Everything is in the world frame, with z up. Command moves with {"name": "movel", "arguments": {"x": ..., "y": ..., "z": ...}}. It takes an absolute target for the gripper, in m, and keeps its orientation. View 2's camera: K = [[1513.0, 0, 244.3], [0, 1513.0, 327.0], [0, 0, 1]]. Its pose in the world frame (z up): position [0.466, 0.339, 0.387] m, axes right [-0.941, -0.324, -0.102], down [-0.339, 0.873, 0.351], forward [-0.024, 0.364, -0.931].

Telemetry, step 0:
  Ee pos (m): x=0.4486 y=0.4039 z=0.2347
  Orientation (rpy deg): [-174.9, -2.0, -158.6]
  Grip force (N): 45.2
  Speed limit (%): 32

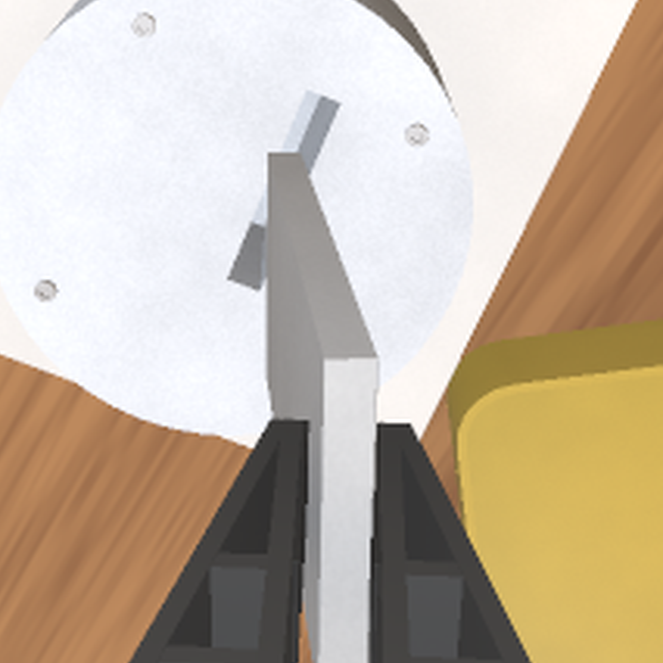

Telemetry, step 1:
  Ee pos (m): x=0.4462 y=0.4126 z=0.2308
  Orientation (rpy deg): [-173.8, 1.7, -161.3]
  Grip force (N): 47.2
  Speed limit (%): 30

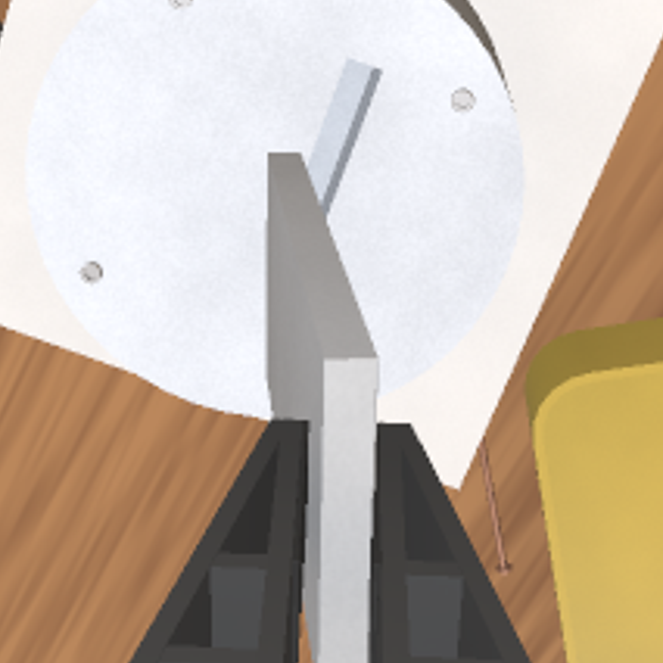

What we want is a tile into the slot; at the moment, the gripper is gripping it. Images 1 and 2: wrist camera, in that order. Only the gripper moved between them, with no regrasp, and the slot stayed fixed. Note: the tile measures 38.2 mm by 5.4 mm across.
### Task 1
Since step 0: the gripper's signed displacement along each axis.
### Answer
x=-0.0024 y=0.0087 z=-0.0039
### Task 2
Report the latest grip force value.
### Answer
47.2 N
